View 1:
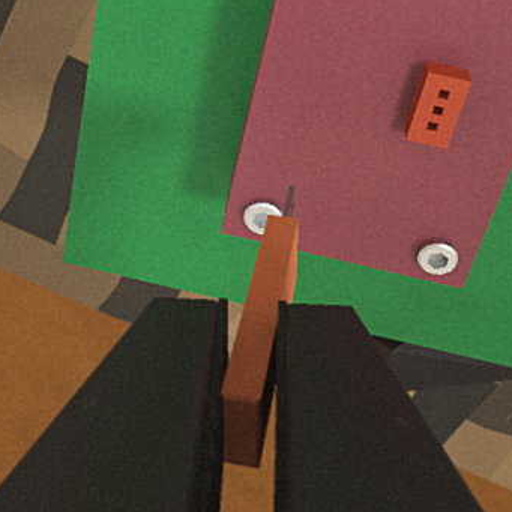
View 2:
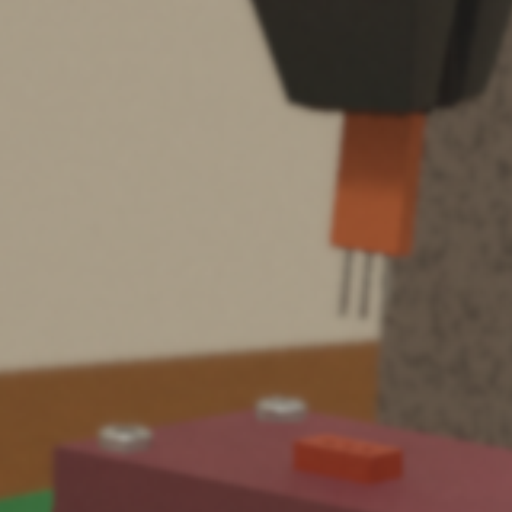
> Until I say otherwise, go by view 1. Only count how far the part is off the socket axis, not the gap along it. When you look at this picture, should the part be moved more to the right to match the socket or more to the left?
right
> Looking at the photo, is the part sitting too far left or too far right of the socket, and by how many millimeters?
Too far left, 19.1 mm
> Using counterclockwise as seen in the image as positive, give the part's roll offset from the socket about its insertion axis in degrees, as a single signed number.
11
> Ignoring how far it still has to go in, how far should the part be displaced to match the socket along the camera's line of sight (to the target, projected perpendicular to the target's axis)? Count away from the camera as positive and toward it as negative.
-6.6 mm
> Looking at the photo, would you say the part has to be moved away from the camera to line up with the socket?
No
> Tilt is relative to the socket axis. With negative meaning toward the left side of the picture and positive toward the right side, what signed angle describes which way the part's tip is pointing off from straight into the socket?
+5°
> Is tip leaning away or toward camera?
away
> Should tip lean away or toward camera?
toward
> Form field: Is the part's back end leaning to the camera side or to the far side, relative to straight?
The back end leans 2° to the camera side.
